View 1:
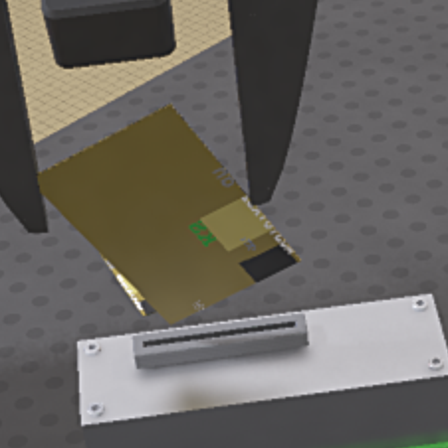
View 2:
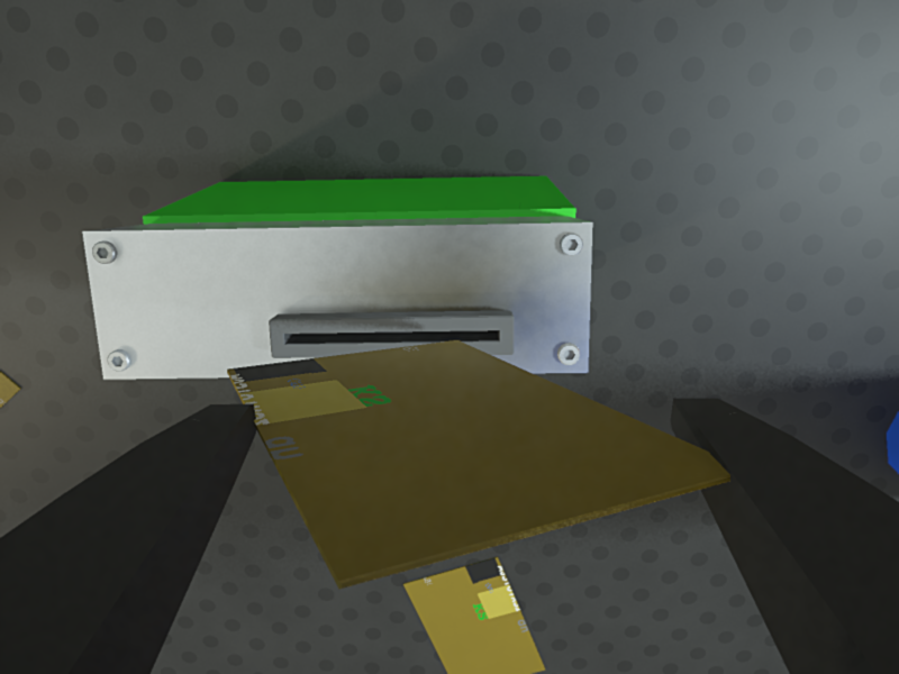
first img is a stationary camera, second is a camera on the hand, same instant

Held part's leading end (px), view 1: (235, 292)
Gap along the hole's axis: 21.0 mm
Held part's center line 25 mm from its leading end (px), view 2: (388, 382)
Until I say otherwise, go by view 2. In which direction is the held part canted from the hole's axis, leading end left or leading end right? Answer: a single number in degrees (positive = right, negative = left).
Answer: -26
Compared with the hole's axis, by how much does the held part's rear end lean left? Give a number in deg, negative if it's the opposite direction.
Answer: -26
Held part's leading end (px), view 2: (350, 355)
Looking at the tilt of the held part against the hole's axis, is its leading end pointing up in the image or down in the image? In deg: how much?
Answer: 1° down
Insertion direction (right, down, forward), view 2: [0.01, -0.22, 0.97]
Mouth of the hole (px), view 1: (219, 333)
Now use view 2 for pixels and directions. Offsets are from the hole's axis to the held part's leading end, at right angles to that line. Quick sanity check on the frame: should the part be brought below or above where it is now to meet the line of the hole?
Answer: Below
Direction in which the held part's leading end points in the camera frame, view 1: [0.48, 0.58, 0.66]
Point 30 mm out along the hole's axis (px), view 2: (377, 368)
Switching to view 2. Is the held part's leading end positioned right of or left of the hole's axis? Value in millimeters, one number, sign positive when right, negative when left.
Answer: -7.2
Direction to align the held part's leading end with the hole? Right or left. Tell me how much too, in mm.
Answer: 7.2 mm right
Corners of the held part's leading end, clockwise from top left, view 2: (233, 367), (452, 340), (452, 344), (233, 372)
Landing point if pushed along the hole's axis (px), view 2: (363, 334)
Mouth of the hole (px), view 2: (391, 337)
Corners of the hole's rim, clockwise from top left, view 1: (143, 341), (295, 320), (296, 326), (143, 346)
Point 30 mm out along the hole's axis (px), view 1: (212, 276)
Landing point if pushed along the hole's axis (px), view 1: (239, 332)
